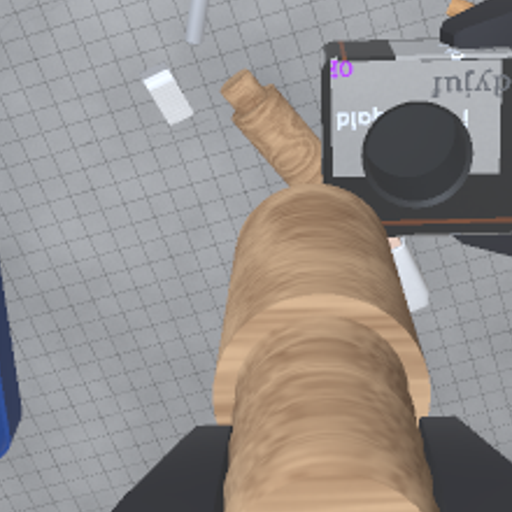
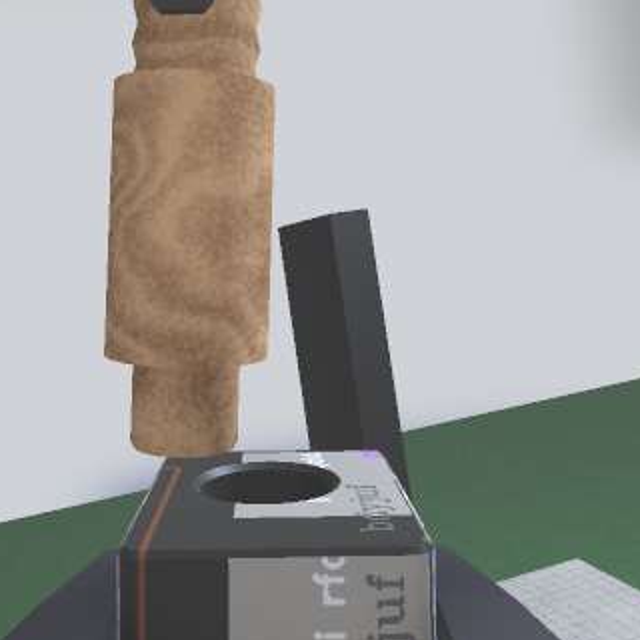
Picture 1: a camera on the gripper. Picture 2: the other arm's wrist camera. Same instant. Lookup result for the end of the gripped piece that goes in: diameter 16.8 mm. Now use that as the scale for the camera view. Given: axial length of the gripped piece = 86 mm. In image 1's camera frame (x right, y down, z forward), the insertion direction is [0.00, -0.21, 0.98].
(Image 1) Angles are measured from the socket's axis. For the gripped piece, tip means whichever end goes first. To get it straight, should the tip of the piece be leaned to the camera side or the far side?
Lean it 2° to the camera side.
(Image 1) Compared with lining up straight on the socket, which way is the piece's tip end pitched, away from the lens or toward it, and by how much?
Away from the lens, 2°
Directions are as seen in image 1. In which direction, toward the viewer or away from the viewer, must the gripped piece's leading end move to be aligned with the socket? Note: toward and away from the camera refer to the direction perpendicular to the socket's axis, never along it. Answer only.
Toward
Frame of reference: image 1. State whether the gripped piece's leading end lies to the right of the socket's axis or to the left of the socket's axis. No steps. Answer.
Left
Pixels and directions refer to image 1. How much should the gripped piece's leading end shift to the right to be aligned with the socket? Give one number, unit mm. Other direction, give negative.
21
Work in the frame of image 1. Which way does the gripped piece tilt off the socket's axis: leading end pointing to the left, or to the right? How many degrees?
1° left
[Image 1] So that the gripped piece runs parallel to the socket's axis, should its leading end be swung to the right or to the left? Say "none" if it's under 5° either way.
none
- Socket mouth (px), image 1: (417, 155)
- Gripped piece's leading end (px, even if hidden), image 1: (310, 228)
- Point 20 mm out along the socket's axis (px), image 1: (433, 194)
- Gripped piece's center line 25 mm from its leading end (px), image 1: (314, 285)
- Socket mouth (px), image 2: (266, 480)
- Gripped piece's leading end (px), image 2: (184, 444)
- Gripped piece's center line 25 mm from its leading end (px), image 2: (189, 285)
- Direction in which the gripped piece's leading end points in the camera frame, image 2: [-0.03, 1.00, -0.03]
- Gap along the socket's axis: 0 mm
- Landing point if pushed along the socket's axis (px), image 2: (184, 447)
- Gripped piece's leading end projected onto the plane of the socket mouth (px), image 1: (310, 227)
